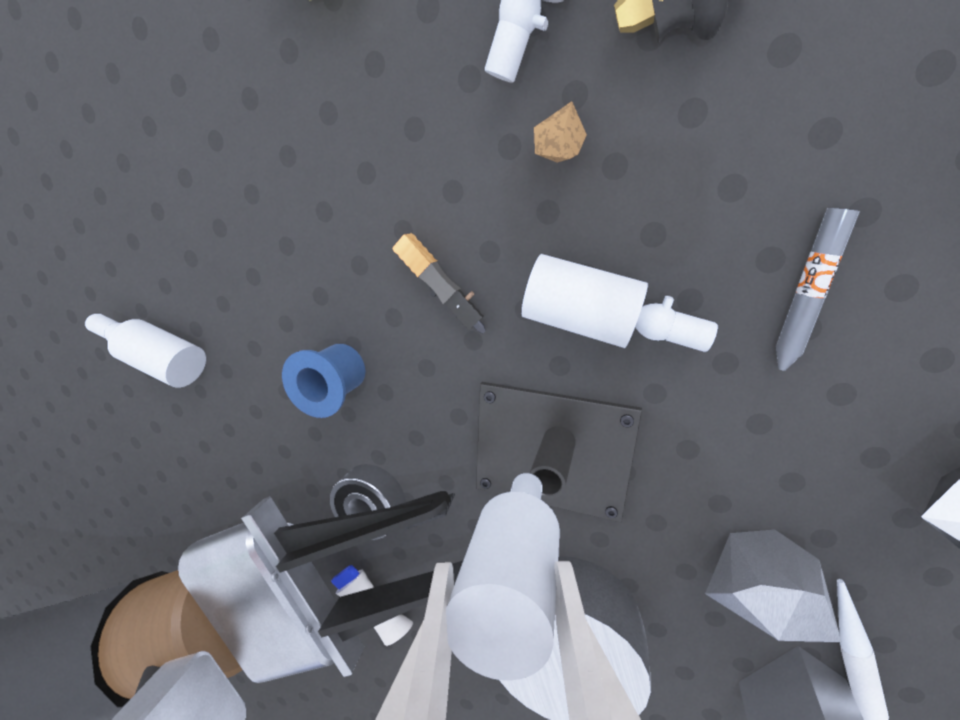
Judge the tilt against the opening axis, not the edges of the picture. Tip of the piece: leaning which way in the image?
Left
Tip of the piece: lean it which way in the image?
Right
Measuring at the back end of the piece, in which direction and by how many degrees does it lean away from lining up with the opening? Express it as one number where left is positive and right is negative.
-4°
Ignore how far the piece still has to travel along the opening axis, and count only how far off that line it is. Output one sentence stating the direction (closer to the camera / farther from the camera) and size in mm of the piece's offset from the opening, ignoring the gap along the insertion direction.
The piece is 2 mm closer to the camera.
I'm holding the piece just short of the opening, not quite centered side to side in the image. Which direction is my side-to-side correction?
Rightward.
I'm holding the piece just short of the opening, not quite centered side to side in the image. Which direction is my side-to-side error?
Leftward.
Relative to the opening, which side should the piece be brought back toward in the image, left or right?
Right
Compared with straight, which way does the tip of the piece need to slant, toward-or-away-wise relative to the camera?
Toward the camera
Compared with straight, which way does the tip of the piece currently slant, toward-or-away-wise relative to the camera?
Away from the camera
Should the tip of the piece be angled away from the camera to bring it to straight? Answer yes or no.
no
